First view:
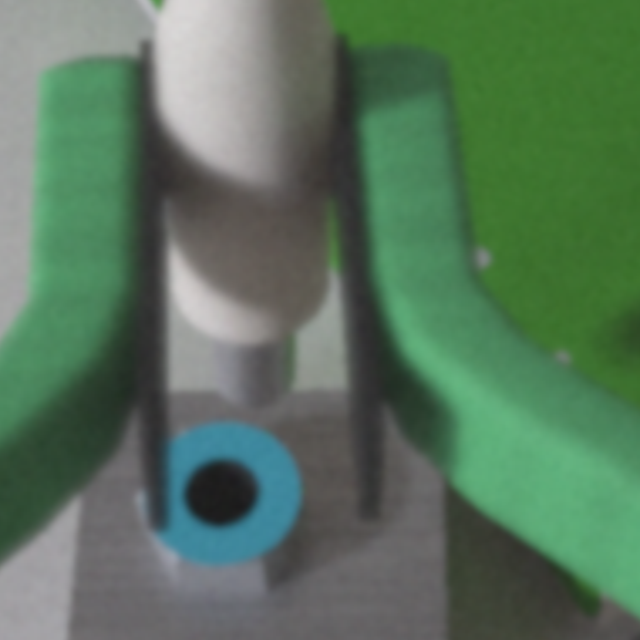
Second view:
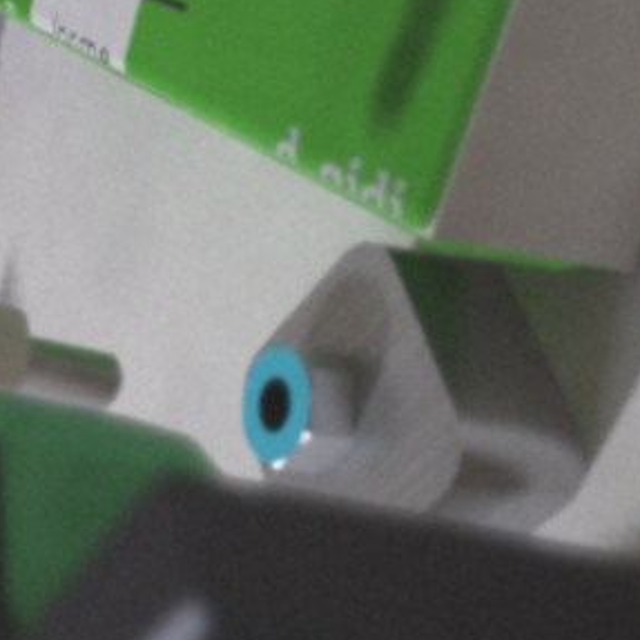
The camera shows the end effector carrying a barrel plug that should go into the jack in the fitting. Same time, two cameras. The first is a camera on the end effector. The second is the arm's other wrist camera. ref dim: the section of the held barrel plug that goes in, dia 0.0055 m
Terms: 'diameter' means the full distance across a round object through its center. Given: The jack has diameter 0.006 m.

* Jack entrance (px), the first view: x=221, y=492
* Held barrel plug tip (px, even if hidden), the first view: x=255, y=380
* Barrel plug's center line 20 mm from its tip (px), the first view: x=249, y=186
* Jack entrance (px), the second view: x=274, y=404
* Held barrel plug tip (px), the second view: x=113, y=383
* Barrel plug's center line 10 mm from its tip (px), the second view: x=16, y=362
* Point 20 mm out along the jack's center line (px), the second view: x=99, y=384
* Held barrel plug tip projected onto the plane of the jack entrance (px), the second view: x=302, y=405
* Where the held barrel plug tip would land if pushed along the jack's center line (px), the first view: x=273, y=524
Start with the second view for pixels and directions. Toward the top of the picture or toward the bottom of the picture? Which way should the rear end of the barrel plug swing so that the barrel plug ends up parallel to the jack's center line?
Down
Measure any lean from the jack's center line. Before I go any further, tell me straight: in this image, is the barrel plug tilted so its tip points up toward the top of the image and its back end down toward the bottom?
No
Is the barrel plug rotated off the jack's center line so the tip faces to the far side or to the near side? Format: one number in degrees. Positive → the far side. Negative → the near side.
-1
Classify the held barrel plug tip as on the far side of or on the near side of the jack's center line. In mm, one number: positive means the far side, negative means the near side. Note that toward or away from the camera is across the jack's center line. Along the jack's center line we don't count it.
-4.8
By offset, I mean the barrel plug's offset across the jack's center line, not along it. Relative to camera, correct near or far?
Far
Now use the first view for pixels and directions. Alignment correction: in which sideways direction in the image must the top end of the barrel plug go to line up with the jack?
Left
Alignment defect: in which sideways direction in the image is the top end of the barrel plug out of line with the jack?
Right
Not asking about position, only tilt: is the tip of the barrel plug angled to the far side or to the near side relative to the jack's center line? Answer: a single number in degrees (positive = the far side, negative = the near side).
-4
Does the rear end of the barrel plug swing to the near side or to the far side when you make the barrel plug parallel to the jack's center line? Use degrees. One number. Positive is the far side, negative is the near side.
-4
